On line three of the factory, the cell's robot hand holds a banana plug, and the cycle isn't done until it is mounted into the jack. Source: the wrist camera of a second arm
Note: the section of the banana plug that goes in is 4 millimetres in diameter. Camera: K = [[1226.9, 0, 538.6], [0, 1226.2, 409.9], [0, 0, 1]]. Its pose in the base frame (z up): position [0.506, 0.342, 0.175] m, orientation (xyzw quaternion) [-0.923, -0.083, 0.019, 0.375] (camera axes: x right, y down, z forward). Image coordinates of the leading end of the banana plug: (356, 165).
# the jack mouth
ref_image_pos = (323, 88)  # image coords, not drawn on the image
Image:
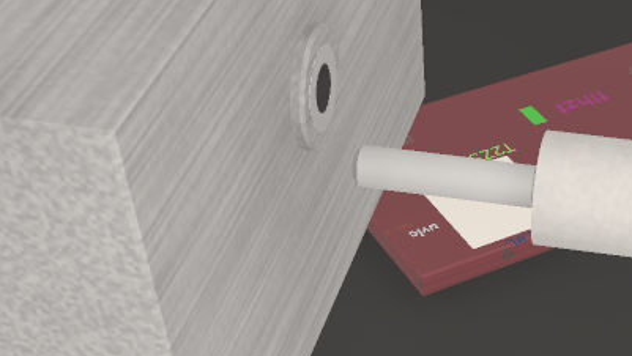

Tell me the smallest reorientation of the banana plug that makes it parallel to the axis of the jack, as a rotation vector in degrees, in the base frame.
[0, 0, 0]
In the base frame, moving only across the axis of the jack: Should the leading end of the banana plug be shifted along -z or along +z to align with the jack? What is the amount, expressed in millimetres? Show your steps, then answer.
Move down in the image ≈ -6.8 mm, along [0.00, -0.56, -0.83]
Move farther from the camera ≈ 2.2 mm, along [0.00, 0.83, -0.56]
z: -6.8 × -0.83 + 2.2 × -0.56 = 4.4 mm
Answer: 4.4 mm +z
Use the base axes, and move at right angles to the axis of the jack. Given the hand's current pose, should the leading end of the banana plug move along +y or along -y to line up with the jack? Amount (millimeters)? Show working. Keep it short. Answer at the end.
Move down in the image ≈ -6.8 mm, along [0.00, -0.56, -0.83]
Move farther from the camera ≈ 2.2 mm, along [0.00, 0.83, -0.56]
y: -6.8 × -0.56 + 2.2 × 0.83 = 5.6 mm
Answer: 5.6 mm +y
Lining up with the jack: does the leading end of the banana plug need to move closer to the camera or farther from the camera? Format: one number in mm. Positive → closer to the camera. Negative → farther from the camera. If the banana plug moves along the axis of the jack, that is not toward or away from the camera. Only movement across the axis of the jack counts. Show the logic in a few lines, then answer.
Leading end at (356, 165), jack at (323, 88)
Gap along the axis ≈ 4.5 mm
Pushed straight in, it lands at (310, 159)
Its miss has a component of 6.9 px closer to the camera
Scale that way ≈ 3.12 px/mm
Offset = 6.9 / 3.12 = 2.2 mm
Answer: -2.2
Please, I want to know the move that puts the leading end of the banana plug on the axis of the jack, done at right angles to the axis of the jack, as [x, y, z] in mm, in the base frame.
[0.0, 5.7, 4.4]
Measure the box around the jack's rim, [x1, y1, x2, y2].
[315, 63, 330, 113]
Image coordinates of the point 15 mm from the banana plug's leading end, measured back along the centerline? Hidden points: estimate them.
(509, 183)
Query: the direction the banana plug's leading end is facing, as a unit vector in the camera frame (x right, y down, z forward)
[-0.99, -0.14, 0.10]
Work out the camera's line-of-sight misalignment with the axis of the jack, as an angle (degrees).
73
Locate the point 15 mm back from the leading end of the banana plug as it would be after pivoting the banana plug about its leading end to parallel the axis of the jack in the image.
(509, 183)
